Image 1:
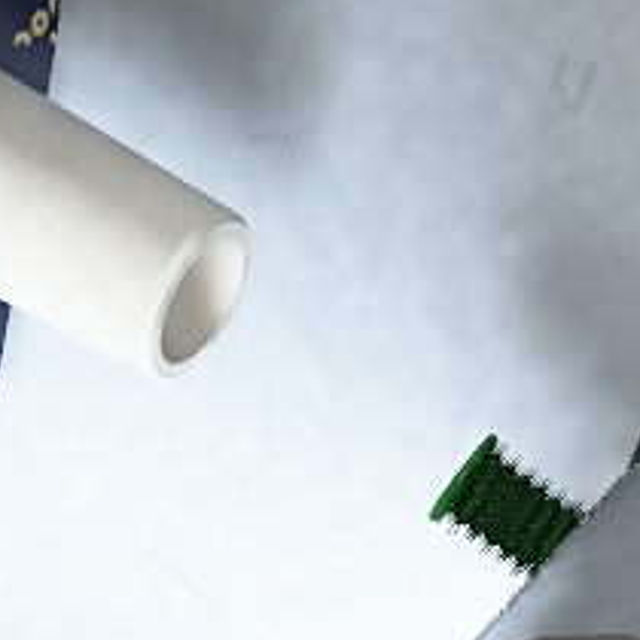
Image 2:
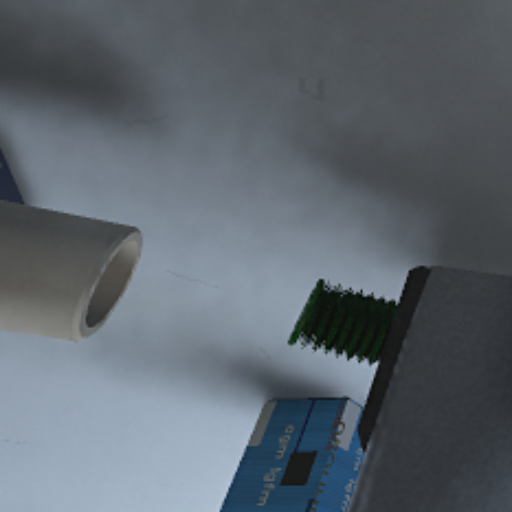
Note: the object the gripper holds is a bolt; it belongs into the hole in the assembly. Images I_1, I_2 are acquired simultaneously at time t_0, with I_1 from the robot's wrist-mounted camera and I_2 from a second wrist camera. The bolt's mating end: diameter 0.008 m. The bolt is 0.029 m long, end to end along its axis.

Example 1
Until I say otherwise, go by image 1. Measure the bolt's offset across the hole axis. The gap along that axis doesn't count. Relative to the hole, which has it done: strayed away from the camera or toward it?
away
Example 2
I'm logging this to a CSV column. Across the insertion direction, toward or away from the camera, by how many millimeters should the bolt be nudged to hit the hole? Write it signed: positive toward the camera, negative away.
3
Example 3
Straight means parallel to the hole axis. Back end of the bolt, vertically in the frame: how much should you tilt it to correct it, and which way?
8°, up
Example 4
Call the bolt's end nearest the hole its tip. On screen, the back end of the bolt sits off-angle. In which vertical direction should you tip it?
Up
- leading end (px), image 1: (459, 475)
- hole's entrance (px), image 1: (203, 301)
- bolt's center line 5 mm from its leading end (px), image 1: (519, 519)
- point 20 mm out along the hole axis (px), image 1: (505, 472)
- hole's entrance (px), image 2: (113, 283)
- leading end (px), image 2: (303, 310)
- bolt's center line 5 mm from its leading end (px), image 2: (347, 322)
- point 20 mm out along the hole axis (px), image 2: (325, 319)
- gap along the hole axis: 17 mm
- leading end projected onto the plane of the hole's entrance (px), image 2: (125, 279)
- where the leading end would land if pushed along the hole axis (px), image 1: (205, 334)
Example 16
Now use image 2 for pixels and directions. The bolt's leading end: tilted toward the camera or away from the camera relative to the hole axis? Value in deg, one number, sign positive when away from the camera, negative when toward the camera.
-6
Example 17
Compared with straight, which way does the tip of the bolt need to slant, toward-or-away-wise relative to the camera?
Away from the camera
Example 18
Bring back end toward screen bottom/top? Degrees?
Toward screen top, 5°
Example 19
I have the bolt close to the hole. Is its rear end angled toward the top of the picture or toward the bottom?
Bottom
